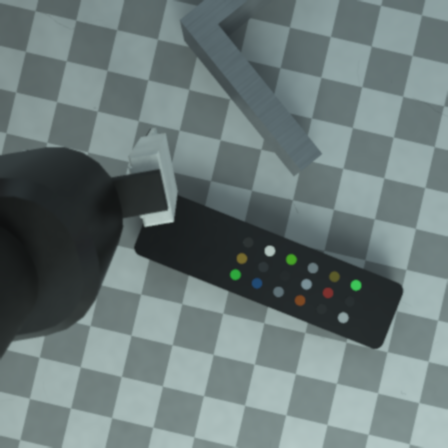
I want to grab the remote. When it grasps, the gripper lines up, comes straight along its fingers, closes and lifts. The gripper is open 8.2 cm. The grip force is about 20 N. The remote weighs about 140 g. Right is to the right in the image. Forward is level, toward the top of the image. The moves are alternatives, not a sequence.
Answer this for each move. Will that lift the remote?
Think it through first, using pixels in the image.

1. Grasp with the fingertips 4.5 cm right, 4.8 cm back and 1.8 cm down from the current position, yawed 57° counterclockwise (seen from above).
Open fingertips: (142, 281) and (187, 174)
Their height above the table: 1.2 cm
Way in: clear.
The fingers overlap it by 1.2 cm from their tips.
Width at the pads: 4.8 cm
Once gripped, the pads press on it head-on.
Weight: about 140 g
Center of mass: (267, 268)
The pads can hold that.
Answer: Yes

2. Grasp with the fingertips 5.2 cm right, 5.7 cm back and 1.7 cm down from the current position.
Open fingertips: (117, 250) and (232, 230)
Their height above the table: 1.3 cm
Way in: a finger hits the remote at (236, 251).
Answer: No

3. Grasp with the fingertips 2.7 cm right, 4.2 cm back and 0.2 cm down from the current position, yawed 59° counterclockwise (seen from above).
Open fingertips: (111, 276) and (156, 163)
Their height above the table: 2.9 cm
Way in: clear.
Between the pads: nothing. They close 0.6 cm short of it.
Answer: No

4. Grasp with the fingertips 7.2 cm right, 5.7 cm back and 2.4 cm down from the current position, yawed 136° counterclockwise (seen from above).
Open fingertips: (155, 208) and (250, 272)
Their height above the table: 0.7 cm
Way in: a finger hits the remote at (265, 253).
Answer: No

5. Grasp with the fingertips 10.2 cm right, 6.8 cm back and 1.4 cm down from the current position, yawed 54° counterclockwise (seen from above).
Open fingertips: (219, 310) and (270, 204)
Their height above the table: 1.7 cm
Way in: clear.
The fingers overlap it by 0.8 cm from their tips.
Width at the pads: 5.0 cm
Once gripped, the pads press on it about 5° from head-on.
Weight: about 140 g
Center of mass: (267, 268)
The pads can hold that.
Answer: Yes

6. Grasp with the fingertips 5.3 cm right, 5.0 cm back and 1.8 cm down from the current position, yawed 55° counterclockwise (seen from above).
Open fingertips: (150, 284) and (199, 178)
Their height above the table: 1.2 cm
Way in: clear.
The fingers overlap it by 1.2 cm from their tips.
Width at the pads: 4.9 cm
Once gripped, the pads press on it head-on.
Weight: about 140 g
Center of mass: (267, 268)
The pads can hold that.
Answer: Yes
